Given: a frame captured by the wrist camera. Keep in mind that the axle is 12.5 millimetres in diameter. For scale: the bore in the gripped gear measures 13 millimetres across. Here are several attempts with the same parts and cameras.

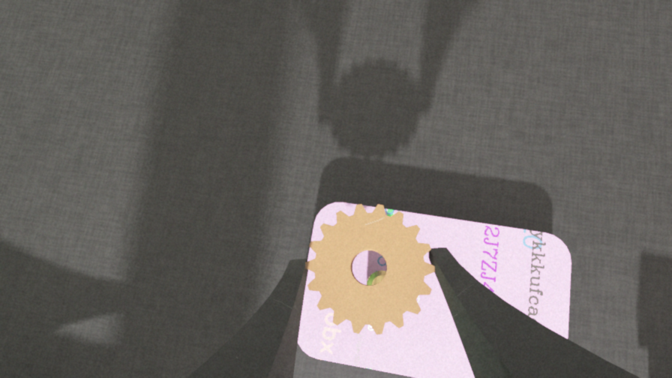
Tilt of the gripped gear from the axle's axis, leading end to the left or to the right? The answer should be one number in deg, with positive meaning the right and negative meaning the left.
3

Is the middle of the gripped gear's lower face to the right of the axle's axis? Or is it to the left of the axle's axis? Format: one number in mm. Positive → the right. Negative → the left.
-5.2

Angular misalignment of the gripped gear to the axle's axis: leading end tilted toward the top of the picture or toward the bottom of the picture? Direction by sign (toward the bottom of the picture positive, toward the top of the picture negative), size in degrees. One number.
0

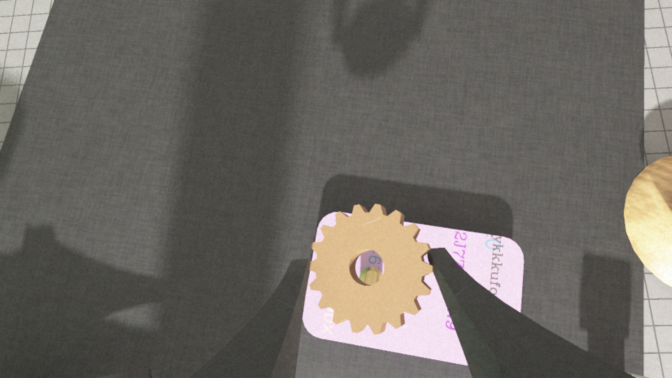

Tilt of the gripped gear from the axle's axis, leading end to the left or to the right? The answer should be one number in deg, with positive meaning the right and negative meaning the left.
16

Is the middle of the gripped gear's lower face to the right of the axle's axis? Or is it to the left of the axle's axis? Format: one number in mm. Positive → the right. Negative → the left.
-0.7

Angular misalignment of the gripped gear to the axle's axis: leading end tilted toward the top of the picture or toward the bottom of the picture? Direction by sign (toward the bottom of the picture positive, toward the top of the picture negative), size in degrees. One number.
-1

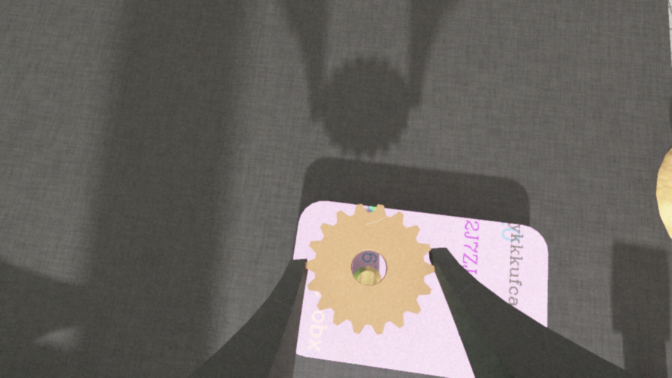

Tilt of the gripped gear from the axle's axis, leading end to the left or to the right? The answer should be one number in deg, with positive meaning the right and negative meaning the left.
2

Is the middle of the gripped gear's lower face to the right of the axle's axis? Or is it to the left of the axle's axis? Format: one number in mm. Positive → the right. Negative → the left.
-0.1

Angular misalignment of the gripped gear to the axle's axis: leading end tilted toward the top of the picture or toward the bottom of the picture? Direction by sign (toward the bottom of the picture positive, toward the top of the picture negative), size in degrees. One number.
-1

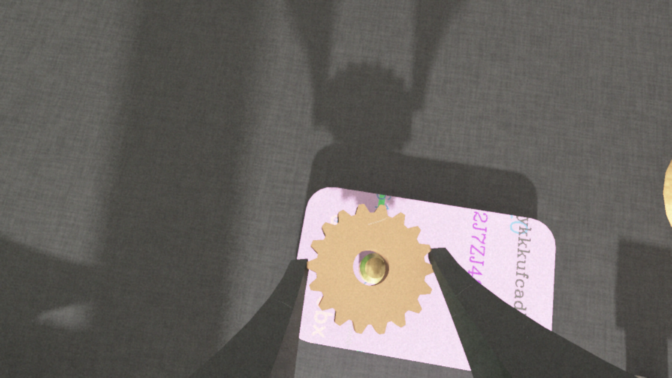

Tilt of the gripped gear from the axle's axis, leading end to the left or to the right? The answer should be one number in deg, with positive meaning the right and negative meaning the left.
-4

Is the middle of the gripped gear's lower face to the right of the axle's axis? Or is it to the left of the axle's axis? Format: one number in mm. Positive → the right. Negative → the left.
-3.8

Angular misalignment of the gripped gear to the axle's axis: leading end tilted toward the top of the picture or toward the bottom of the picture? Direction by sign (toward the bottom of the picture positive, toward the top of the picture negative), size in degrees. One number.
0

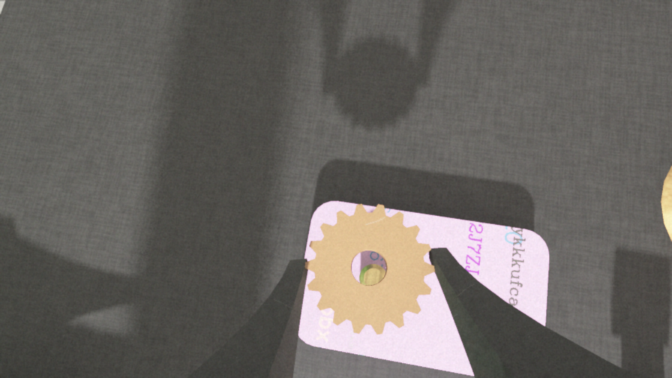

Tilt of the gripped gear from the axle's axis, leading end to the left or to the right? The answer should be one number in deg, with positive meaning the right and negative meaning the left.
0

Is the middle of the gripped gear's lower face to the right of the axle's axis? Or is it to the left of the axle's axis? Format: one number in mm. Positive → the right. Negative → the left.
-2.3

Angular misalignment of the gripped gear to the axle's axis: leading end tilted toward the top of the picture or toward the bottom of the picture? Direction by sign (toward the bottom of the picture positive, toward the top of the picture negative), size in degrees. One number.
0

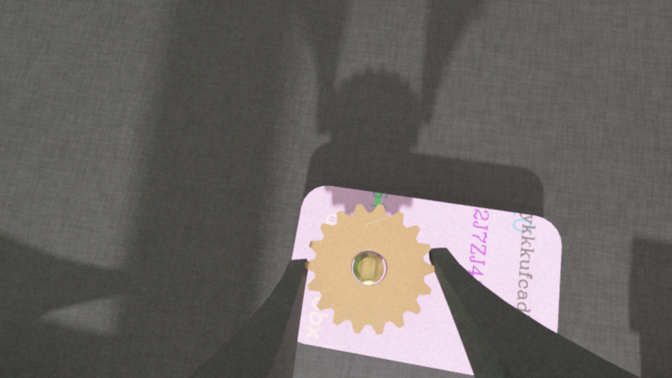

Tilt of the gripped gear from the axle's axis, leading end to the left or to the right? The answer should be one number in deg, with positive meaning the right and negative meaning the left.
0

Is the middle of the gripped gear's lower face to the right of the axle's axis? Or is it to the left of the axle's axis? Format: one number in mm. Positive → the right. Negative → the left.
0.0

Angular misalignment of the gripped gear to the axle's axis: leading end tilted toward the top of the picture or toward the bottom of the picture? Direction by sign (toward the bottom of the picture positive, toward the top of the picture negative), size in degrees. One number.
0

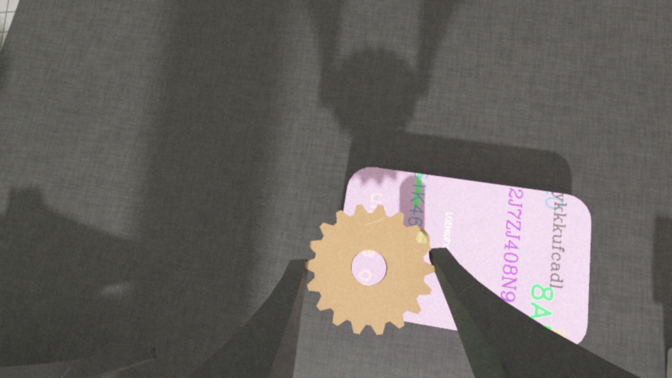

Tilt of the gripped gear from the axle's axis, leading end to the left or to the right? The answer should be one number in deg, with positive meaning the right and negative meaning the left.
0

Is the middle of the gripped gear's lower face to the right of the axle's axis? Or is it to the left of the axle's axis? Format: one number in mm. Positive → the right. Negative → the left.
-20.9

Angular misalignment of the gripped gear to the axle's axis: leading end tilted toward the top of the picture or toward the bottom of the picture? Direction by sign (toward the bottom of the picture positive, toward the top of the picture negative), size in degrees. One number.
0
